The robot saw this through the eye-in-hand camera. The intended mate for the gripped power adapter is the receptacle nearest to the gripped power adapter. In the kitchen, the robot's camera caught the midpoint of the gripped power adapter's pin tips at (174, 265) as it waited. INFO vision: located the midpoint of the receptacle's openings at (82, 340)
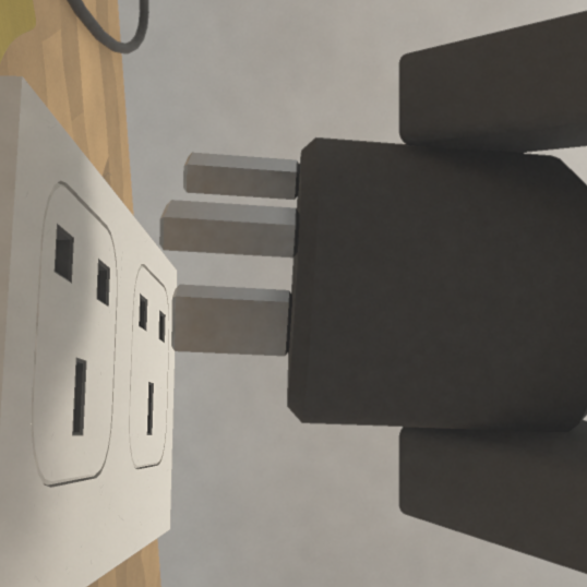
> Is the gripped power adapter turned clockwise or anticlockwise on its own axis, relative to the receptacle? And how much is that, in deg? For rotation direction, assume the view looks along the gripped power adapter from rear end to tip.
32 degrees anticlockwise

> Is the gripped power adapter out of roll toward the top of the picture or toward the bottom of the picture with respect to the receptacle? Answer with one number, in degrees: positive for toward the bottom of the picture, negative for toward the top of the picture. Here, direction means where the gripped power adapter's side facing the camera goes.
32

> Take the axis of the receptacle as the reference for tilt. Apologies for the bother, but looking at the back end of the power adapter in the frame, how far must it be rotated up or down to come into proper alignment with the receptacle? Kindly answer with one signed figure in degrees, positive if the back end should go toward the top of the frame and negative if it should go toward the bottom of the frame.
+3°

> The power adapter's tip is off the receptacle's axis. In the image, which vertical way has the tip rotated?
Up

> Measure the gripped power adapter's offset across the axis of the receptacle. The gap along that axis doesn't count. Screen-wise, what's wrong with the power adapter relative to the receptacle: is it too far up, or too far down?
It's too far up on the screen.

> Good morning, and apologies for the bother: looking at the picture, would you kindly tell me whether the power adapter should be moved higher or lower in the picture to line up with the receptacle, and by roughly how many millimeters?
Lower, by 9.7 mm

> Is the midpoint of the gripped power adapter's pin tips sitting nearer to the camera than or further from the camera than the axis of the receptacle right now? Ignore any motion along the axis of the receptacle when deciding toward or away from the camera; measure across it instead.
Nearer

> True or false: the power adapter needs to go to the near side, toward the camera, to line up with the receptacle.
False

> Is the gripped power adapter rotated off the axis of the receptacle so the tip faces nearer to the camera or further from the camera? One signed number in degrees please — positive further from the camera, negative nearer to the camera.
-2

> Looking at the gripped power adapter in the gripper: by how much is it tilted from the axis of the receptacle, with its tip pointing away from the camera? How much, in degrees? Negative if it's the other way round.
-2

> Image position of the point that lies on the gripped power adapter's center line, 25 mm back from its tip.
(365, 276)

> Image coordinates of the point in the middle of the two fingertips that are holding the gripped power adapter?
(448, 281)

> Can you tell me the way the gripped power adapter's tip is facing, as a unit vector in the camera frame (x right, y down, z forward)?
[-0.99, -0.06, -0.13]

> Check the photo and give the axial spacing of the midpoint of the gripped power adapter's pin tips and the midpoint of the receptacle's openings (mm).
12.6

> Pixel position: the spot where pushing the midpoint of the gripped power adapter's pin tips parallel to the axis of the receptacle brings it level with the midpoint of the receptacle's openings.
(74, 265)

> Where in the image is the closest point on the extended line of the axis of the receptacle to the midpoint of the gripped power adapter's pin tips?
(178, 338)

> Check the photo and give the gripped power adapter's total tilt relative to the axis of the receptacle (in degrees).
4
